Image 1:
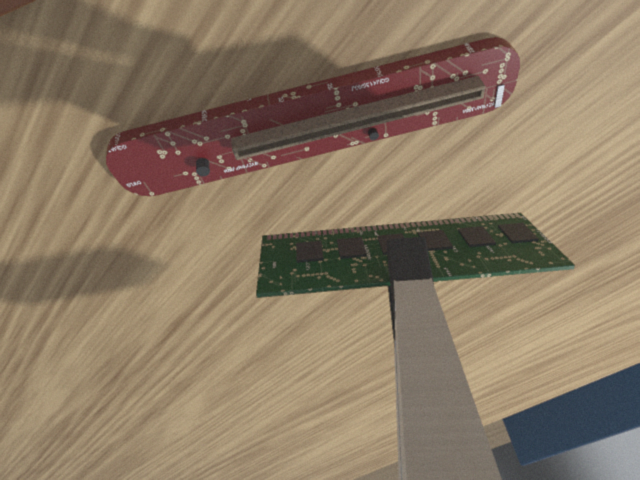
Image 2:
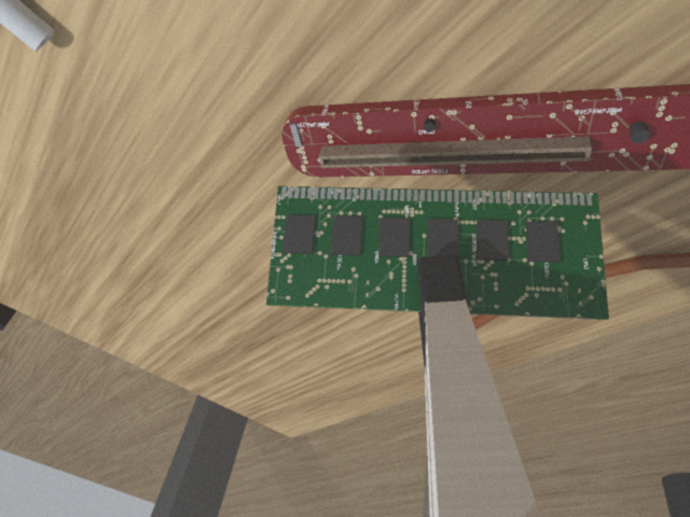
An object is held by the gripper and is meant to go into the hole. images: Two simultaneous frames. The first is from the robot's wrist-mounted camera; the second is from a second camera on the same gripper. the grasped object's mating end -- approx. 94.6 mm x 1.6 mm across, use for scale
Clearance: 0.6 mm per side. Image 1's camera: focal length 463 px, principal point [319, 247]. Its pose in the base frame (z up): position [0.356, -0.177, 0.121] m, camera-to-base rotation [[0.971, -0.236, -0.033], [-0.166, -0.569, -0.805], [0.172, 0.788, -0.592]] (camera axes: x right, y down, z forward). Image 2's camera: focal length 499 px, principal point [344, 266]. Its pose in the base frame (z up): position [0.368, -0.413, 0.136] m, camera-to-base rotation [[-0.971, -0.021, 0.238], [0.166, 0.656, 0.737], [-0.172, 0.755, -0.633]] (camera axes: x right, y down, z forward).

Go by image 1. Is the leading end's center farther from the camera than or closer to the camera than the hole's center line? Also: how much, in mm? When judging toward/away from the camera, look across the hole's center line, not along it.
Farther, 17 mm

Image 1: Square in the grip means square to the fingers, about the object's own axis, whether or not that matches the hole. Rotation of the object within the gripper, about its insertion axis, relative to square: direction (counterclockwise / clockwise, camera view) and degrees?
clockwise, 4.4°

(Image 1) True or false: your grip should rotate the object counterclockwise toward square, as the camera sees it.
True

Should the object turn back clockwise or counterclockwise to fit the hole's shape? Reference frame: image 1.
counterclockwise

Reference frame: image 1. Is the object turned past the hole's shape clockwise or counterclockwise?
clockwise

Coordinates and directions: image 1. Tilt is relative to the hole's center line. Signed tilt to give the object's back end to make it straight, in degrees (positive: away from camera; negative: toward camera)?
+24.6°

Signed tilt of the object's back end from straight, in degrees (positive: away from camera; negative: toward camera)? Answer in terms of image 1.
-24.6°
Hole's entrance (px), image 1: [358, 124]
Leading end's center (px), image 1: [391, 225]
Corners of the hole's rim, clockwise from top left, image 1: [240, 151], [478, 91], [477, 97], [242, 156]
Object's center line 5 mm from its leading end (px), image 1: [394, 231]
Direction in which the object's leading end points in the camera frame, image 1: [-0.06, -0.49, 0.87]
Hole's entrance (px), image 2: [446, 159]
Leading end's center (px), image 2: [433, 190]
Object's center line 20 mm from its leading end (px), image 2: [432, 253]
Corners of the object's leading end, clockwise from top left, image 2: [285, 185], [589, 192], [587, 194], [286, 188]
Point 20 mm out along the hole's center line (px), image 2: [444, 194]
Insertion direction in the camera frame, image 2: [0.17, -0.75, 0.63]
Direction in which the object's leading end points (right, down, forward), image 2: [0.06, -0.96, 0.28]
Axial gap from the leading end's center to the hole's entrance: 38 mm
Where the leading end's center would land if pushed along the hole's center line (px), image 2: [439, 118]
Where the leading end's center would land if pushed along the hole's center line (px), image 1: [367, 155]
